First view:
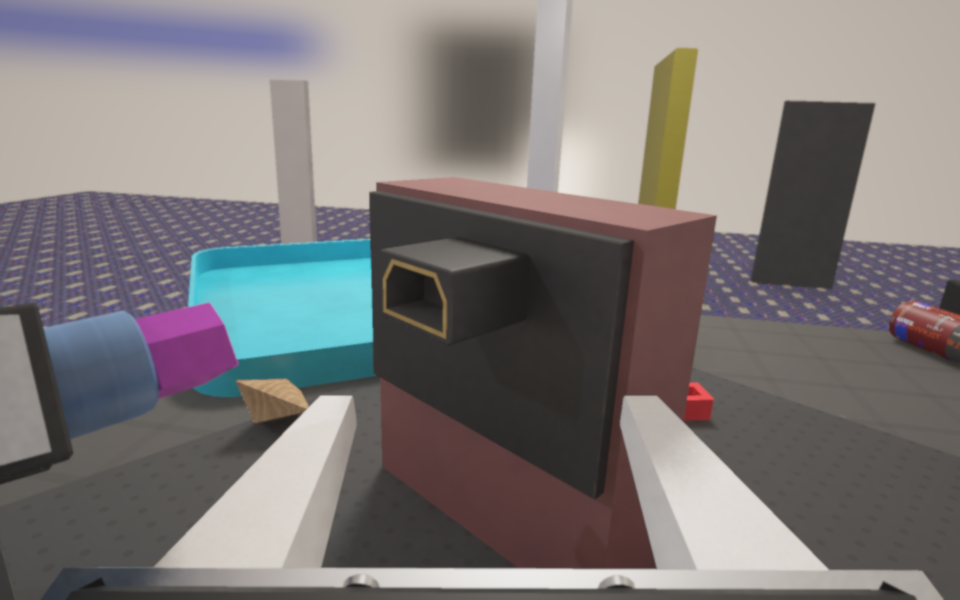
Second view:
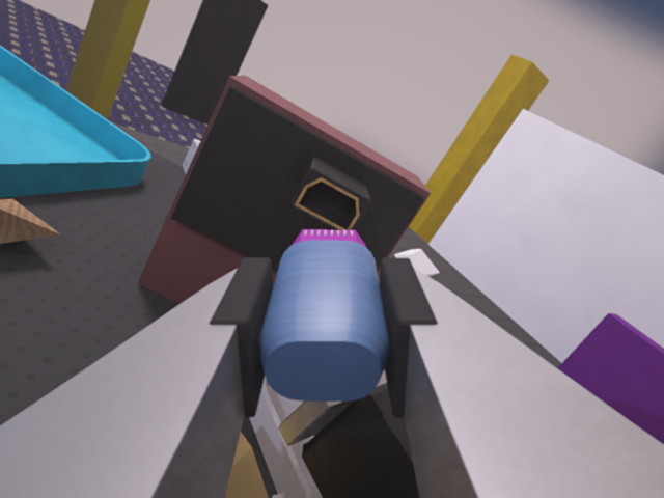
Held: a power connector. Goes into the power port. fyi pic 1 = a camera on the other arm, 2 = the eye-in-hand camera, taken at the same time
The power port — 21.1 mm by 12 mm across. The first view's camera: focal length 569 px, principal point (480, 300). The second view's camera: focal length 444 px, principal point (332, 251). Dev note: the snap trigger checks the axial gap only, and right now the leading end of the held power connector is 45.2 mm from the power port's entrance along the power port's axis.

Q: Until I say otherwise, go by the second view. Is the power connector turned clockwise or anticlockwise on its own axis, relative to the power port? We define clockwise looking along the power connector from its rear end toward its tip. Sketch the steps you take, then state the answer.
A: Across its tip, its midline runs from (291, 248) to (365, 249)
Matched to the power port, that would run from (296, 231) to (360, 265)
So it's rolled about 30° anticlockwise
Answer: anticlockwise

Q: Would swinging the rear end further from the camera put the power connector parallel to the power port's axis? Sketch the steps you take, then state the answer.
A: Tip at (328, 249)
50 mm back along its center line: (323, 363)
If it were straight, that would be at (324, 354)
The difference has a component of 9.4 px further from the camera
At about 4.65 px/mm, that's 9.4 / 4.65 = 2.0 mm
Its rear end leans asin(2.0 / 50) = 2° that way, so its tip points nearer to the camera
Answer: no

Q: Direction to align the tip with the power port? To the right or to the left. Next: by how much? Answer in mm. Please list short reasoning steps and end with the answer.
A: Tip at (328, 249), power port at (330, 204)
Gap along the axis ≈ 45.2 mm
Pushed straight in, it lands at (330, 203)
Its miss has a component of 0.1 px to the left
Scale that way ≈ 2.66 px/mm
Offset = 0.1 / 2.66 = 0.0 mm
Answer: 0.0 mm
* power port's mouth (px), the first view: (413, 295)
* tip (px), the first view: (210, 343)
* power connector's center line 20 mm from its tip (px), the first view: (76, 380)
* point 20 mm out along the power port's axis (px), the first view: (336, 314)
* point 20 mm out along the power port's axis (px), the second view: (330, 220)
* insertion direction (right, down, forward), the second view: [0.01, -0.38, 0.92]
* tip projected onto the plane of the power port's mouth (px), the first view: (412, 295)
